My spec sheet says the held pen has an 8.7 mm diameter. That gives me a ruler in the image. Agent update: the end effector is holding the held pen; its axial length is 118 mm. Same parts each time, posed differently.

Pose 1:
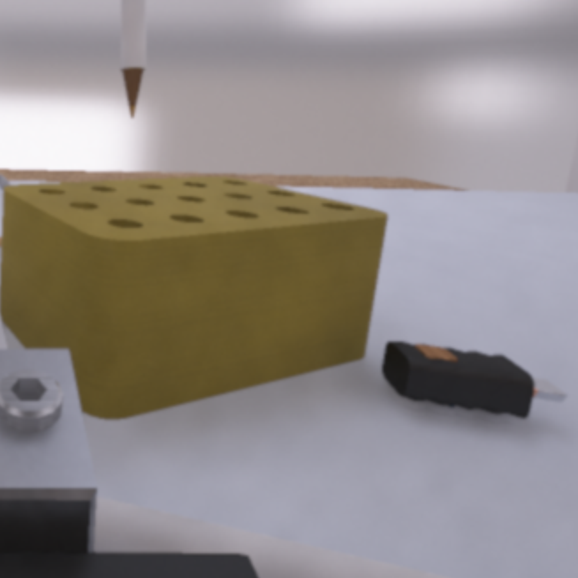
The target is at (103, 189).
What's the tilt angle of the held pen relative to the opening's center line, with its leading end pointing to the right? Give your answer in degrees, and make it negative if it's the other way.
+3.5

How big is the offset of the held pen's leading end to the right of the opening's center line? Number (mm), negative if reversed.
+8.4

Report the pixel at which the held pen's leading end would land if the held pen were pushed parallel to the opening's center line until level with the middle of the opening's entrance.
(126, 192)

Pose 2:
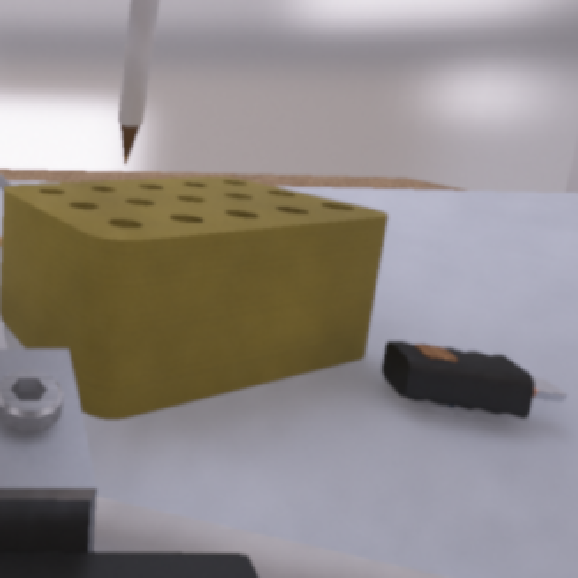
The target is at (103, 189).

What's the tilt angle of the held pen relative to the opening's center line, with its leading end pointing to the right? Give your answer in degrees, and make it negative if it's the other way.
-1.6

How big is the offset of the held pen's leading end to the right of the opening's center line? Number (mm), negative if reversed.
+7.3

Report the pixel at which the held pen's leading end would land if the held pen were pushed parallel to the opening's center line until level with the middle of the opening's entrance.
(123, 191)

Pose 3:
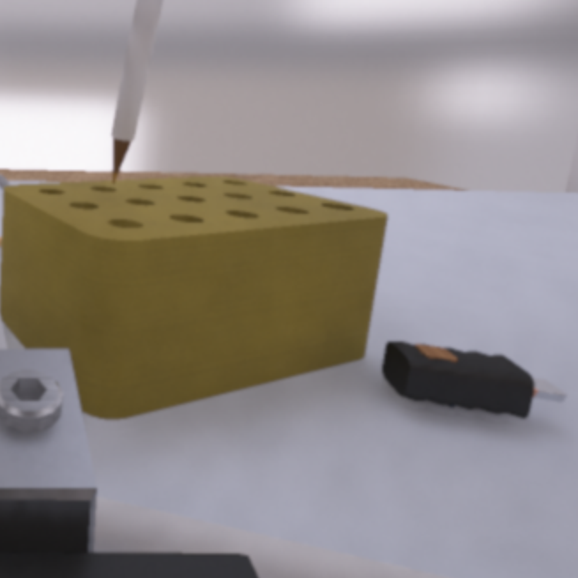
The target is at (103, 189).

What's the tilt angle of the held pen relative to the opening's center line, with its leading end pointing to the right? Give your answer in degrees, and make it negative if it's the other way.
-6.6

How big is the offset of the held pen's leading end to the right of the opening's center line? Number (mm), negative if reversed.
+3.4

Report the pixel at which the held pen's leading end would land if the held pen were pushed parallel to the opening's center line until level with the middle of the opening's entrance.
(112, 190)

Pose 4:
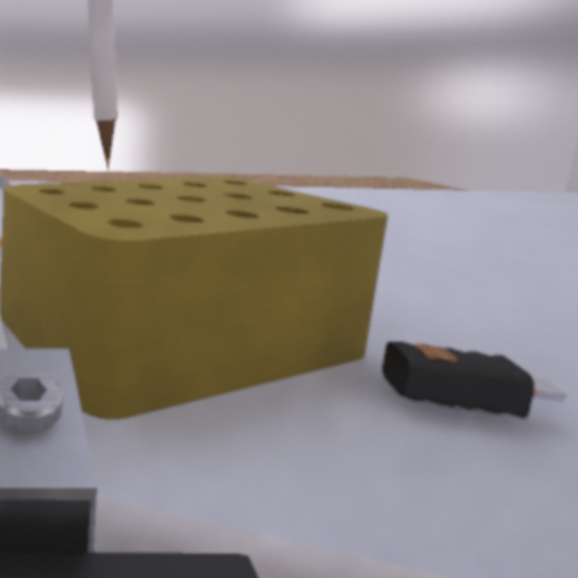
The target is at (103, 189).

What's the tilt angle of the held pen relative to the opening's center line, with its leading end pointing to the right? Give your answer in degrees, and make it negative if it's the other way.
+6.5

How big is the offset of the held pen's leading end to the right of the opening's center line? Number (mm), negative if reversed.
+1.1

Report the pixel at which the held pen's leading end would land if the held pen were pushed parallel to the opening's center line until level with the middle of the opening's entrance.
(106, 194)

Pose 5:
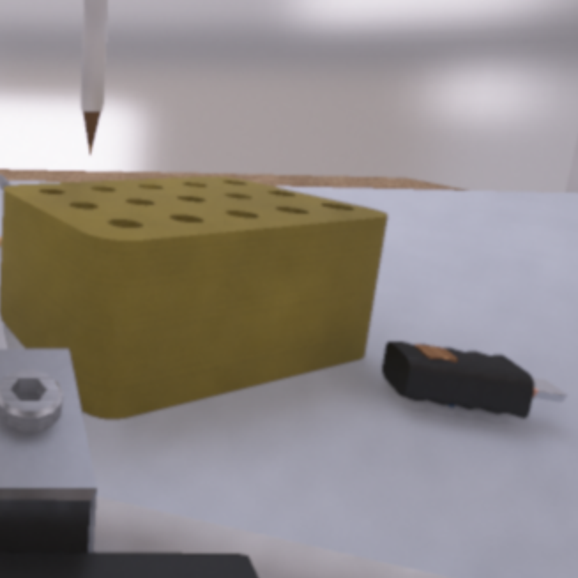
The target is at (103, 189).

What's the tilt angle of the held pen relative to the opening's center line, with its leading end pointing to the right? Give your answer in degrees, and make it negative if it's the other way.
+1.5

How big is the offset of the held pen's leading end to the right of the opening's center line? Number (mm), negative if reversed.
-5.8

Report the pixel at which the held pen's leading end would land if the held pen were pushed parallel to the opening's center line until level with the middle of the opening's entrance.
(88, 185)

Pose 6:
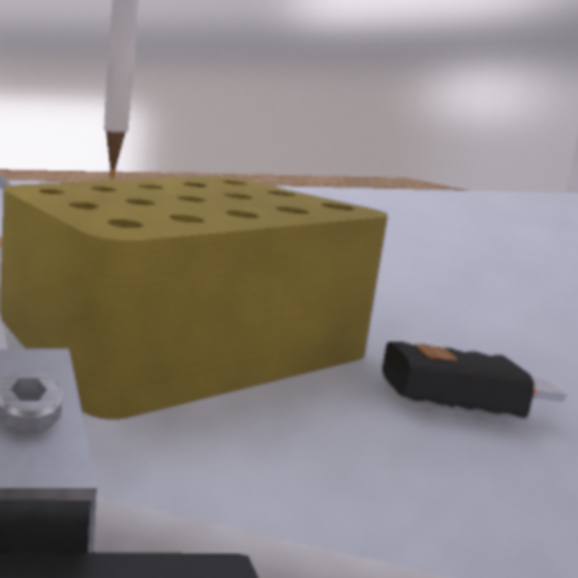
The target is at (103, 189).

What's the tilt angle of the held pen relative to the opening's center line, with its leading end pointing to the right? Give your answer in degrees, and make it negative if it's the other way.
-0.1

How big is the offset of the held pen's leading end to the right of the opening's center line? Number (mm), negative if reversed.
+2.8

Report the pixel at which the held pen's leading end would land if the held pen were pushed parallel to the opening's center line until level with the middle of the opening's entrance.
(110, 196)

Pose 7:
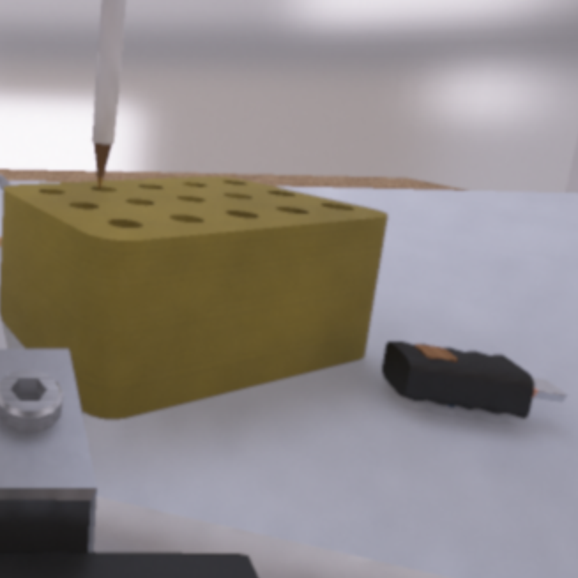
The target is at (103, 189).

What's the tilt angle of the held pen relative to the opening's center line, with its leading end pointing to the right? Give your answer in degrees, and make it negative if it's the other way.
-0.4

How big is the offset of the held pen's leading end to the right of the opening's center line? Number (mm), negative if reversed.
-1.5

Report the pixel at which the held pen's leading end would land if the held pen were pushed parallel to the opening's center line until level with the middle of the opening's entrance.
(99, 188)

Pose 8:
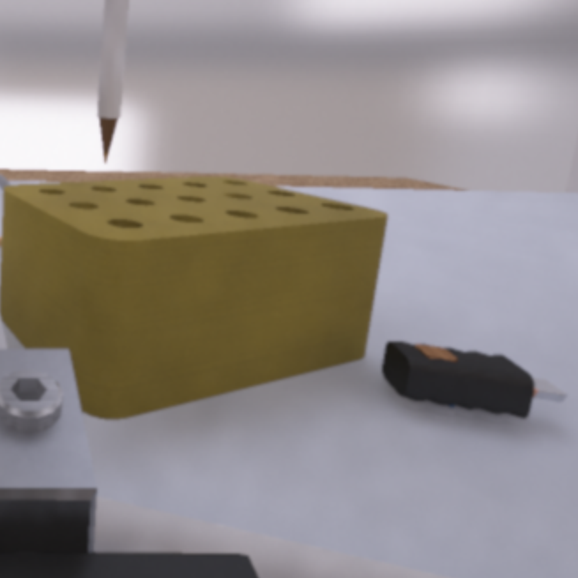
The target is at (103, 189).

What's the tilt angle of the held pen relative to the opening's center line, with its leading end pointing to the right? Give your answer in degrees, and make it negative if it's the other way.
0.0

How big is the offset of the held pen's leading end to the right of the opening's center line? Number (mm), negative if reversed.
0.0

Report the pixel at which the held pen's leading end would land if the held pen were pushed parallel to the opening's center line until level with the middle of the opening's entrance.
(103, 189)
